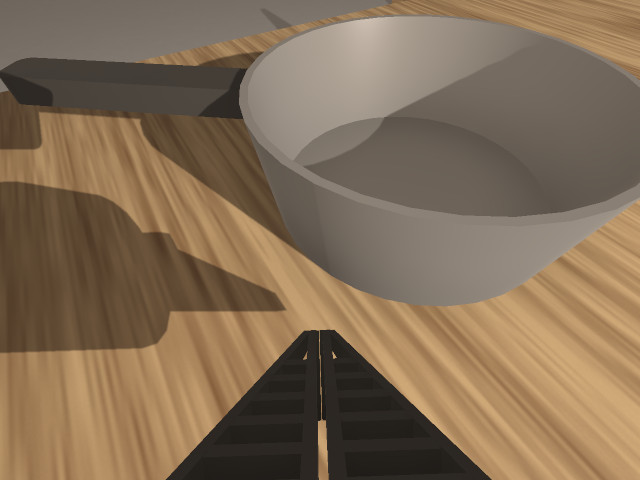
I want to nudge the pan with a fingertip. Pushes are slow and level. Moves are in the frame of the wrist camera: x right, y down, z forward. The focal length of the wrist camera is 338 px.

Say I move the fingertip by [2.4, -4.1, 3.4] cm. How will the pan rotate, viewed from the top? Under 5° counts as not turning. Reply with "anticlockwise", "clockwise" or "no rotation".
no rotation
